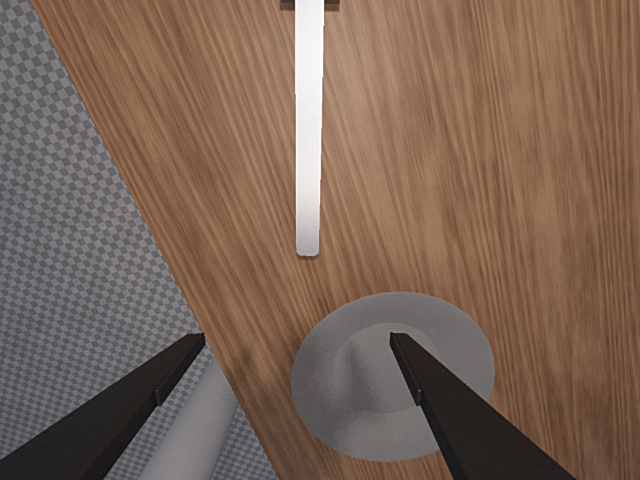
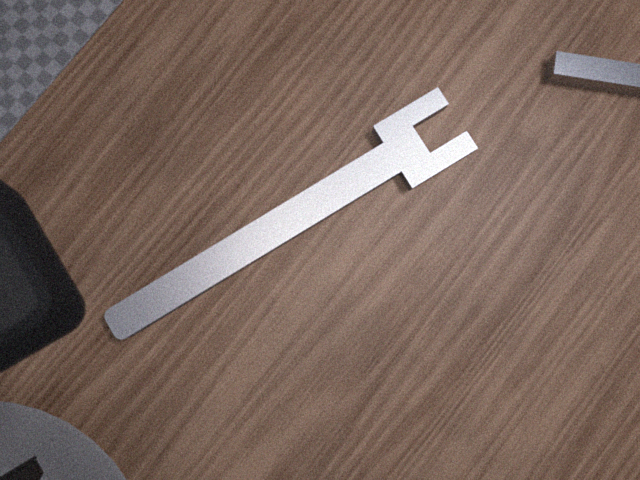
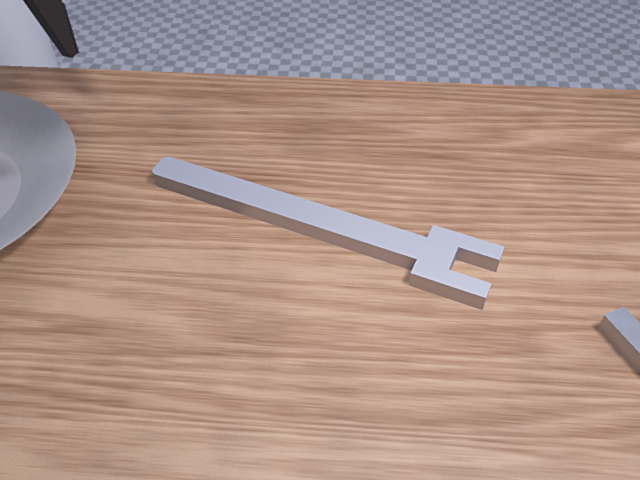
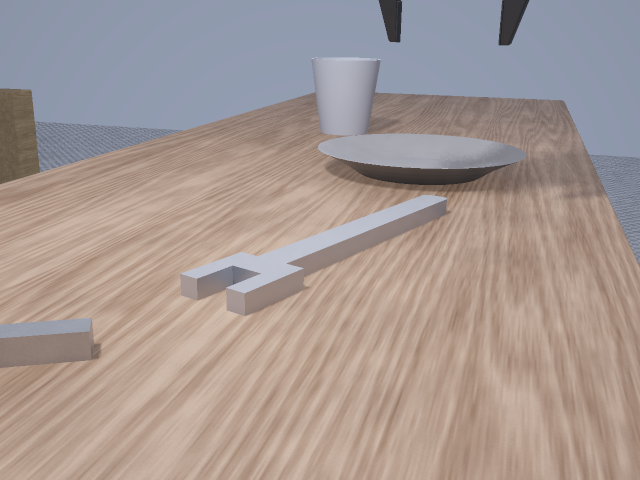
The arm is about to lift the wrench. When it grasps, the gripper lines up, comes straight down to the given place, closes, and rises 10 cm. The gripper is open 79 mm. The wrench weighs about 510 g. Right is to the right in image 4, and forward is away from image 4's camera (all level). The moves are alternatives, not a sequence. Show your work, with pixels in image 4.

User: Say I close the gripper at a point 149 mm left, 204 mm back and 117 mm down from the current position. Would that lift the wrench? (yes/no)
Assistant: Open fingertips: [141, 282] and [259, 318]
Their height above the table: 6 mm
Way in: clear.
Between the pads: nothing. They close 5 mm to the side of it.
Answer: no

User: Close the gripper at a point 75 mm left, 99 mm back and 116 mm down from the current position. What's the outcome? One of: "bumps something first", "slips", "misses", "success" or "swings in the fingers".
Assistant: Open fingertips: [292, 226] and [397, 248]
Their height above the table: 7 mm
Way in: clear.
The fingers overlap it by 5 mm from their tips.
Width at the pads: 19 mm
Once gripped, the pads press on it head-on.
Weight: about 510 g
Center of mass: [337, 243], 11 mm horizontally from the middle of where it's gripped
The pads can hold that.
Answer: success

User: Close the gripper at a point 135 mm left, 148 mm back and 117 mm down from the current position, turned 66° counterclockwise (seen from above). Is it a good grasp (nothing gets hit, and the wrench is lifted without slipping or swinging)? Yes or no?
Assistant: Open fingertips: [171, 273] and [300, 252]
Their height above the table: 6 mm
Way in: a finger hits the wrench at [302, 243].
Answer: No

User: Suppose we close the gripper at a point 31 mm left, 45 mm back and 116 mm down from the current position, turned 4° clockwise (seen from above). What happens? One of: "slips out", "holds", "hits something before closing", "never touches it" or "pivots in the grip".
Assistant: Open fingertips: [356, 206] and [452, 225]
Their height above the table: 7 mm
Way in: clear.
The fingers overlap it by 5 mm from their tips.
Width at the pads: 19 mm
Once gripped, the pads press on it head-on.
Weight: about 510 g
Center of mass: [337, 243], 79 mm horizontally from the middle of where it's gripped
That's more twist than the pads can resist.
Answer: pivots in the grip

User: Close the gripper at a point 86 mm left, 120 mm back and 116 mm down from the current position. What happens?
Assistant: Open fingertips: [274, 234] and [382, 259]
Their height above the table: 7 mm
Way in: clear.
The fingers overlap it by 4 mm from their tips.
Width at the pads: 19 mm
Once gripped, the pads press on it head-on.
Weight: about 510 g
Center of mass: [337, 243], 13 mm horizontally from the middle of where it's gripped
The pads can hold that.
Answer: It's held firmly, and lifts cleanly.
